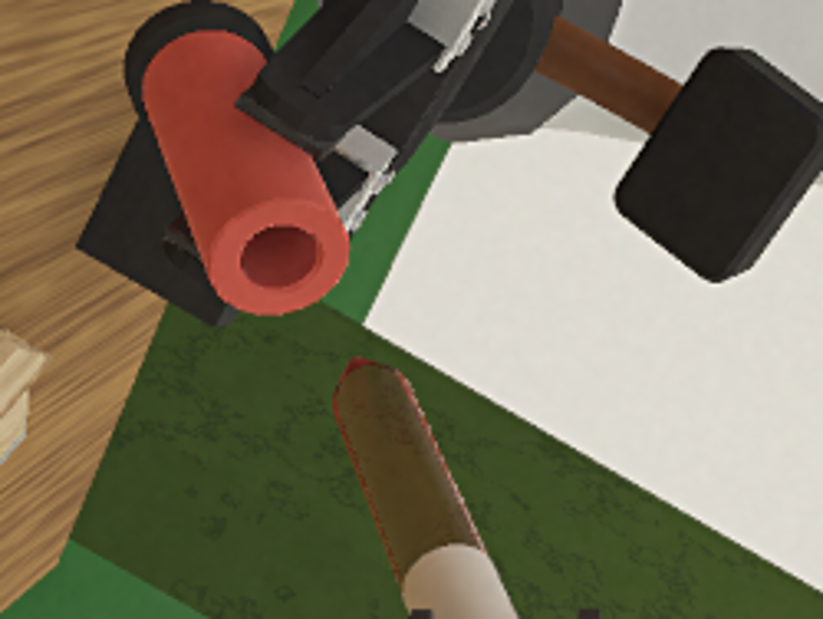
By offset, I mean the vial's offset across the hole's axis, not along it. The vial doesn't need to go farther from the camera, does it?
Yes, it does.

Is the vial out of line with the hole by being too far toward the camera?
Yes

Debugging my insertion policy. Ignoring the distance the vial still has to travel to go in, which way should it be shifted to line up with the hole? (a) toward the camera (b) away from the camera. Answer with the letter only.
b

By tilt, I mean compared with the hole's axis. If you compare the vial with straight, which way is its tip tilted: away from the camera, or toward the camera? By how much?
Away from the camera, 13 degrees

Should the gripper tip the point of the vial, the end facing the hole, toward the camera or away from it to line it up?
Toward the camera

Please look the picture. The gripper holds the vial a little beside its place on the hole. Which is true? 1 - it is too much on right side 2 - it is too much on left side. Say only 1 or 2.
1

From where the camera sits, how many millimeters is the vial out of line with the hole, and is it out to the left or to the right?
3 mm, to the right
